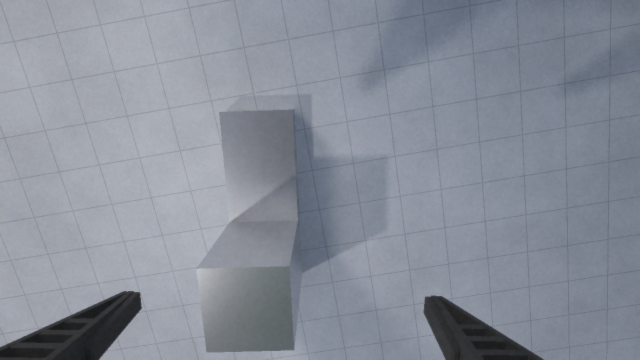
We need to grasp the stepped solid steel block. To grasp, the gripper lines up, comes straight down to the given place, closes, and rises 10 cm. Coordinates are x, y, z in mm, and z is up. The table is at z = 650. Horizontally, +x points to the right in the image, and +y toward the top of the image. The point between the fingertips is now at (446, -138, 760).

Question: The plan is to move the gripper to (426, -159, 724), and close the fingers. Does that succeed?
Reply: No.

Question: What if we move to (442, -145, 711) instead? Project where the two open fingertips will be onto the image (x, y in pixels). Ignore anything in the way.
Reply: (190, 250) and (381, 253)

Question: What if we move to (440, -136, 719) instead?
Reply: (177, 239) and (380, 242)

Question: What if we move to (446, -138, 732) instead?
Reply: (179, 256) and (402, 260)
